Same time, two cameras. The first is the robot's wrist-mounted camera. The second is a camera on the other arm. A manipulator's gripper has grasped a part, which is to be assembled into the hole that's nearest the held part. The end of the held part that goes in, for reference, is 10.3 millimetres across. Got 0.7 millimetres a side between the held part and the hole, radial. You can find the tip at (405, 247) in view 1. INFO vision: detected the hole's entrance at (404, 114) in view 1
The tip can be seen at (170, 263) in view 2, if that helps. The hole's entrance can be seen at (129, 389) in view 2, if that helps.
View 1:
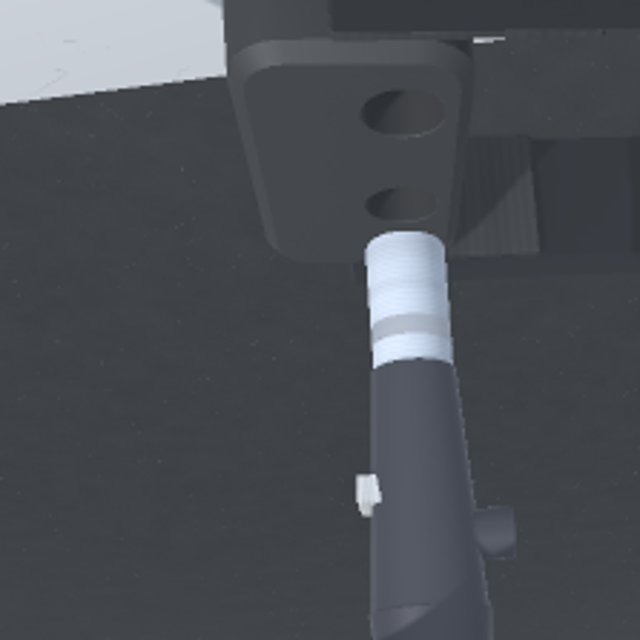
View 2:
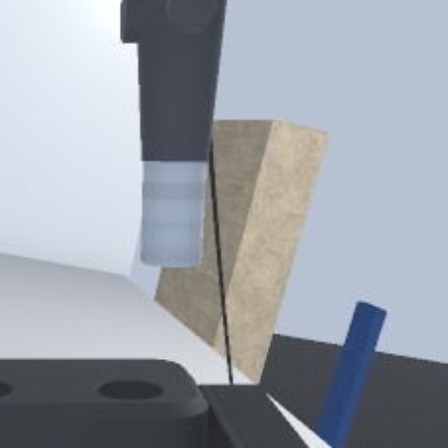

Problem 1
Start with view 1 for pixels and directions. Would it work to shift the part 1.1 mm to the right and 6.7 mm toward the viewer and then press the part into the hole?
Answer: Not yet. That move goes the wrong way. Move the part 1.1 mm to the right and 6.7 mm away from the viewer. Then push it straight in.
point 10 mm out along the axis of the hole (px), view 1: (409, 184)
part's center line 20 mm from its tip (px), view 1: (415, 396)
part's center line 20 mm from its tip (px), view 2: (175, 140)
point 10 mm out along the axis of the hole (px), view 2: (130, 334)
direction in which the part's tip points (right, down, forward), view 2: [-0.01, 0.96, 0.27]
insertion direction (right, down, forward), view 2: [-0.01, 0.96, 0.27]
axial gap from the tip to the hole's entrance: 22.0 mm
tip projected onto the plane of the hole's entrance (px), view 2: (165, 387)
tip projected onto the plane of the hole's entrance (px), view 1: (393, 86)
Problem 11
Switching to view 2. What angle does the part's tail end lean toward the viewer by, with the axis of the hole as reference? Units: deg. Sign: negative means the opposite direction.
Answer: 0.0
